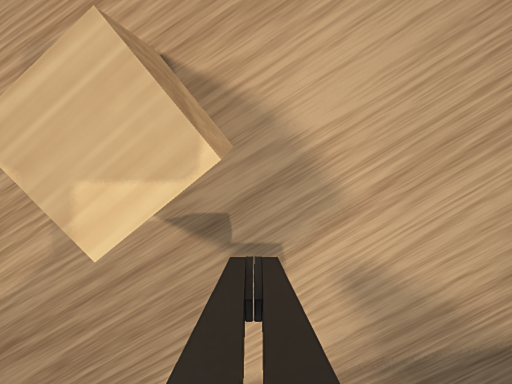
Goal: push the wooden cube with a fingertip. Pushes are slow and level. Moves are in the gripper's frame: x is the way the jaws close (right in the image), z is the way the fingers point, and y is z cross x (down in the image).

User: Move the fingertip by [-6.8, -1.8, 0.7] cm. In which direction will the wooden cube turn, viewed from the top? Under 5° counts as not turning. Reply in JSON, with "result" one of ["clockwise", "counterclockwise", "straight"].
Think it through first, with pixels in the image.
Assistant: The push goes from [253, 266] to [37, 209].
In the image, it goes mostly left.
The center of mass is at [130, 140]. Projected to the push's height, it's at [104, 144].
The push's line passes below the center of mass.
Pushing left, below the center of mass, turns it clockwise.
Answer: {"result": "clockwise"}

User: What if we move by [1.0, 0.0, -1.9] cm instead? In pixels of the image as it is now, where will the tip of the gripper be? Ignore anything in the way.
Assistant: [291, 319]

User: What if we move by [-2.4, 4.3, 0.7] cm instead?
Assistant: [198, 324]

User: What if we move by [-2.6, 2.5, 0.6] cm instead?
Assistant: [188, 297]

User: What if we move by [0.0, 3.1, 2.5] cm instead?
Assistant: [253, 271]

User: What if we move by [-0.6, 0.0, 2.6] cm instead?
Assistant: [240, 217]

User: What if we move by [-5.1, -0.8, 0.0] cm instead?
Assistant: [92, 249]
